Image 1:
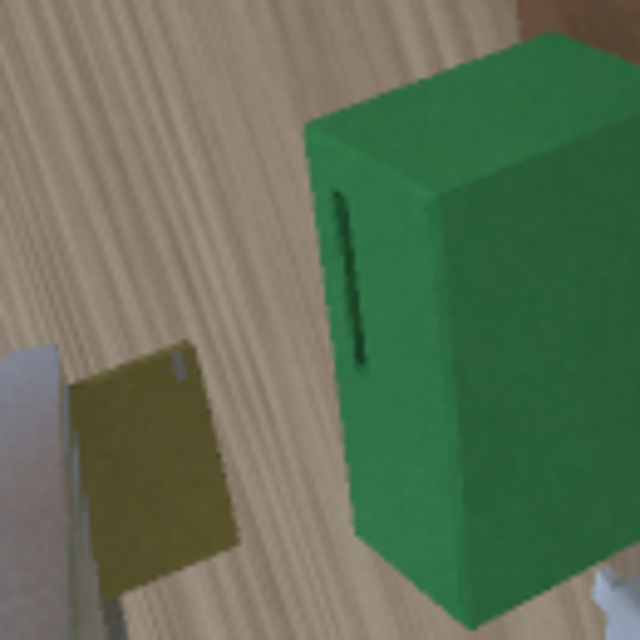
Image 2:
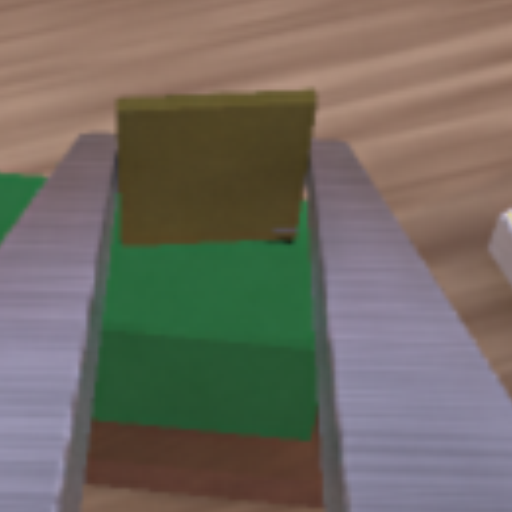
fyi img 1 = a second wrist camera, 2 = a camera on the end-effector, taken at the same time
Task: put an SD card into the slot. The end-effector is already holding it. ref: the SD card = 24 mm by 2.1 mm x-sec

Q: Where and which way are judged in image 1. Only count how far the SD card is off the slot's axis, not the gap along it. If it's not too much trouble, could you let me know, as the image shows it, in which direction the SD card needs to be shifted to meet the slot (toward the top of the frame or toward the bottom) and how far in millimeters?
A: Toward the top of the frame, 10 mm
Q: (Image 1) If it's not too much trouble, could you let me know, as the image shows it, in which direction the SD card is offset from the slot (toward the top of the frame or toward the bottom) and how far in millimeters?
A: Toward the bottom of the frame, 10 mm
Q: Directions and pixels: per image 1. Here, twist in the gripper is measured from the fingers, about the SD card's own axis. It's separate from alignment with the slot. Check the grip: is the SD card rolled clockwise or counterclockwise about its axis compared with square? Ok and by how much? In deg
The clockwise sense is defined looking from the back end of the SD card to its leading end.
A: 6° counterclockwise
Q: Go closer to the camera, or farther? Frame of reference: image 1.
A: Farther.
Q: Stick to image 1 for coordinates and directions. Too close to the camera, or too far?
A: Too close.
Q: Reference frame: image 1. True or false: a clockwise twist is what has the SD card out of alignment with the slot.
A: False
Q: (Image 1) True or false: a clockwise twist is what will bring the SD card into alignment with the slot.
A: True
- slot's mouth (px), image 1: (349, 286)
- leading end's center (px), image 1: (215, 443)
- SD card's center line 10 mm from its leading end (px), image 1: (132, 477)
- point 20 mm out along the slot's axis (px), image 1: (207, 346)
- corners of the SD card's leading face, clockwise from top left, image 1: (187, 339), (195, 344), (242, 544), (233, 537)
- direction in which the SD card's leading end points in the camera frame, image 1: [0.90, -0.36, 0.23]
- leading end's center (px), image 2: (208, 236)
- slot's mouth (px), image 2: (217, 227)
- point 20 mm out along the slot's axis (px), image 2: (219, 162)
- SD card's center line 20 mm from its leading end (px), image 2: (213, 155)
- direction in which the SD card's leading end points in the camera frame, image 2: [-0.02, 0.56, 0.83]
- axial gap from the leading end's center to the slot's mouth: 29 mm
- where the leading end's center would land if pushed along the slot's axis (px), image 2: (206, 327)
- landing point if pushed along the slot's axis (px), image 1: (436, 344)
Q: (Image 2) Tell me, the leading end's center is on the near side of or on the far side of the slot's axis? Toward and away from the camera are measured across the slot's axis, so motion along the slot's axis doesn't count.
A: near side
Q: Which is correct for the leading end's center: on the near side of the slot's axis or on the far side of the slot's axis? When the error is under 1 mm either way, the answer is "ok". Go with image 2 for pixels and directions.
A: near side
